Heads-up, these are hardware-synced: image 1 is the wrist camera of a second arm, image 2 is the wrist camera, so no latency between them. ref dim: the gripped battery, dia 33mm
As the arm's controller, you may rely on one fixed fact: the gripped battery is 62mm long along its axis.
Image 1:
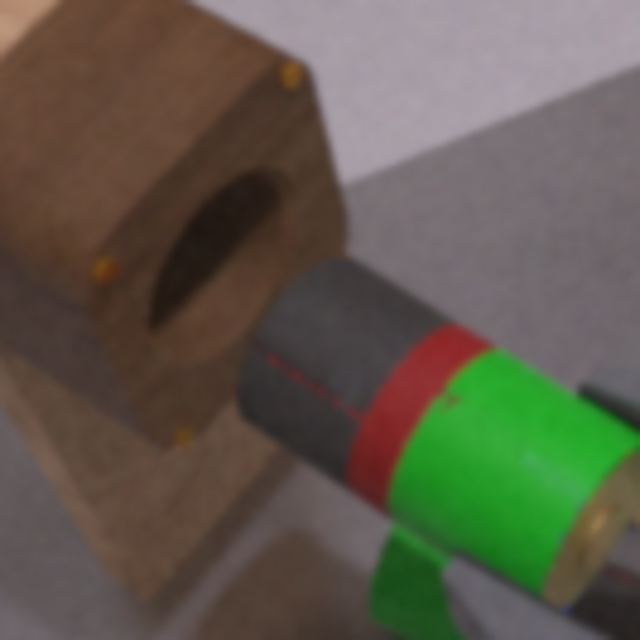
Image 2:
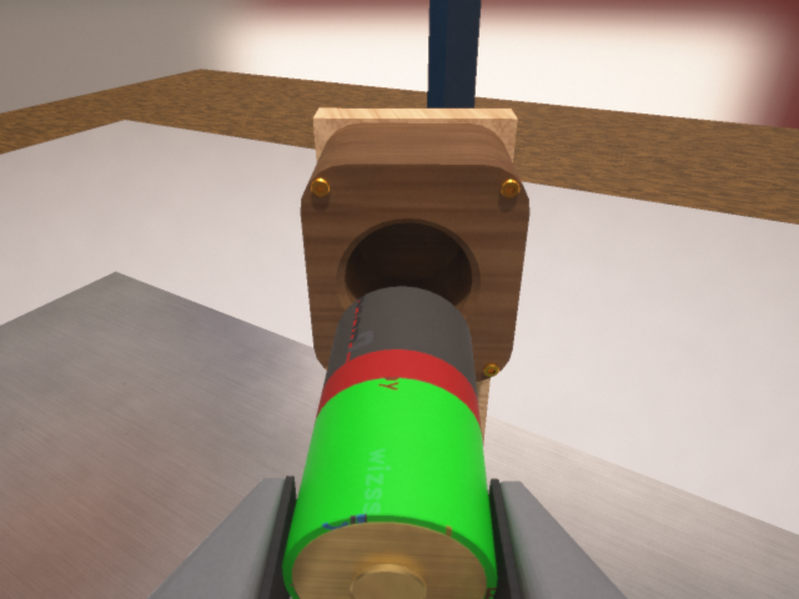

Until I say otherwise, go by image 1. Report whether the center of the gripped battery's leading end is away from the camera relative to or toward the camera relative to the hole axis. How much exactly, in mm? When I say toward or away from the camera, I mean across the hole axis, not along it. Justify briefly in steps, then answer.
Image 1: tip at (300, 339), hole at (225, 268)
Image 2: tip at (402, 343), hole at (408, 285)
Let g be the gap along the axis, d the offset away from image 1's camera, and s the offset downward in image 1
s ≈ 3.7 mm
In image 1 it looks 16.8 mm out along the axis: 0.88 g + 0.48 d = 16.8
In image 2 it looks 14.2 mm out along the axis: 0.5 g + 0.81 d + 0.32 s = 14.2
Solving: g = 15.6 mm, d = 6.5 mm
Final answer: 6.5 mm away
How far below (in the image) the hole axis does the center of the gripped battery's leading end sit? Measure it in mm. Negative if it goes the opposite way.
3.7
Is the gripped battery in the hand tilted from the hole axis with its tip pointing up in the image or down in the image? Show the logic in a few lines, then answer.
Tip at (300, 339)
50 mm back along its center line: (541, 496)
If it were straight, that would be at (544, 488)
The difference has a component of 8.4 px down in the image
At about 6.34 px/mm, that's 8.4 / 6.34 = 1.3 mm
Its rear end leans asin(1.3 / 50) = 1° that way, so its tip points up in the image
Final answer: Up
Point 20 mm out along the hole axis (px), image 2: (407, 328)
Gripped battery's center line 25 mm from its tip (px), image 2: (398, 416)
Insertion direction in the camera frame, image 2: [0.02, -0.52, 0.85]
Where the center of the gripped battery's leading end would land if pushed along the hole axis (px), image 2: (403, 309)
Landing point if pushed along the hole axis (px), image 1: (229, 296)
